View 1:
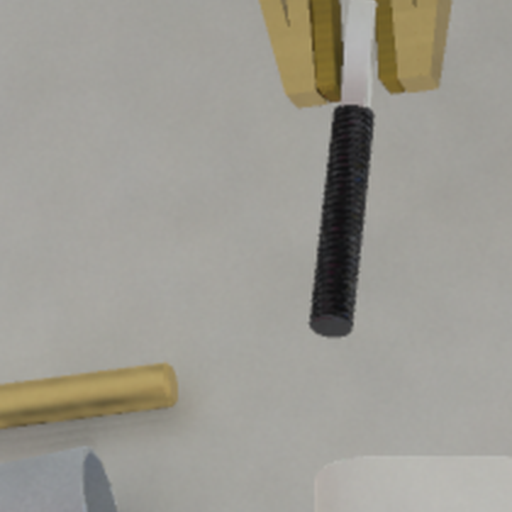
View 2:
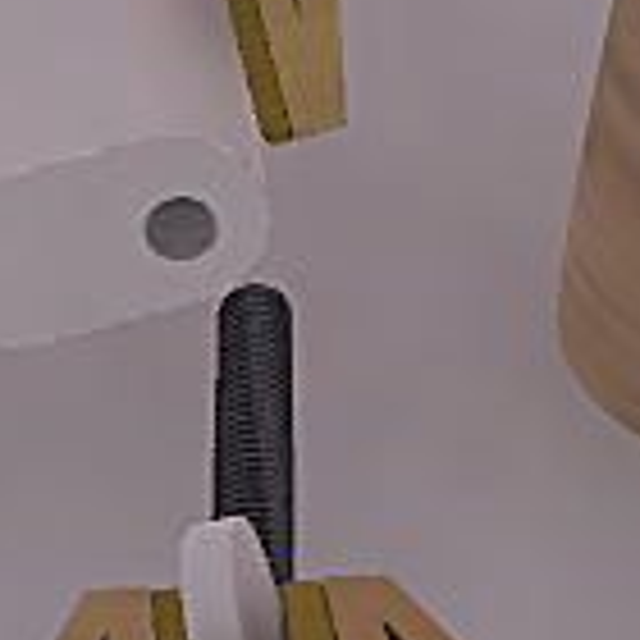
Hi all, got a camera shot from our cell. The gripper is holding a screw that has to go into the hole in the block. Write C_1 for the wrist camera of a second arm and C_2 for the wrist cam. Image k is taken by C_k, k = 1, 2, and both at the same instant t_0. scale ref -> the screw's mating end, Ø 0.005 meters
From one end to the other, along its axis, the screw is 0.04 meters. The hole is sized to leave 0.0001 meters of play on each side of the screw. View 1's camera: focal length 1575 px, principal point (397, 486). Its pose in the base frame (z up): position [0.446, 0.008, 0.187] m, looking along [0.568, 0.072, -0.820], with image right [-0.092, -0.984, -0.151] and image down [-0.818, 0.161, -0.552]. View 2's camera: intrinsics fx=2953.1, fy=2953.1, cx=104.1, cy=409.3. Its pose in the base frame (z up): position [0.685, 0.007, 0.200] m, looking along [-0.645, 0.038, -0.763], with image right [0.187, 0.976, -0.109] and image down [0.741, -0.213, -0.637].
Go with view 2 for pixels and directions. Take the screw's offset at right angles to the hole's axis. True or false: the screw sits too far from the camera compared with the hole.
False
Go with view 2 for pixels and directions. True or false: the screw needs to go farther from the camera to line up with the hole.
True
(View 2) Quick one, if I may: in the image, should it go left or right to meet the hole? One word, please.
left
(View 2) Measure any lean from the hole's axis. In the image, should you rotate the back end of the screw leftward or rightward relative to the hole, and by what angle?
Rightward, 5°
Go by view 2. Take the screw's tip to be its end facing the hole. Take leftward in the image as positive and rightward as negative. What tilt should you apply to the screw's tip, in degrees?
5°
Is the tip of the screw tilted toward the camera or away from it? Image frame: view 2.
toward
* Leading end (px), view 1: (330, 328)
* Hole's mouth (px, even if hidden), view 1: (374, 481)
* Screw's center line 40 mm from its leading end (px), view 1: (363, 26)
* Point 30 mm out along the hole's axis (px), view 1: (374, 233)
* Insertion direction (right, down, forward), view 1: [0.01, 0.94, -0.33]
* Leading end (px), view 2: (254, 312)
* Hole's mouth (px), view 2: (181, 229)
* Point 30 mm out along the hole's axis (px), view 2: (207, 485)
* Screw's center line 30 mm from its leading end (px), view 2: (252, 622)
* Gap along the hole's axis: 1.7 cm
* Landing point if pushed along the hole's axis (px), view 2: (237, 179)
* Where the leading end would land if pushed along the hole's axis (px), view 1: (329, 472)
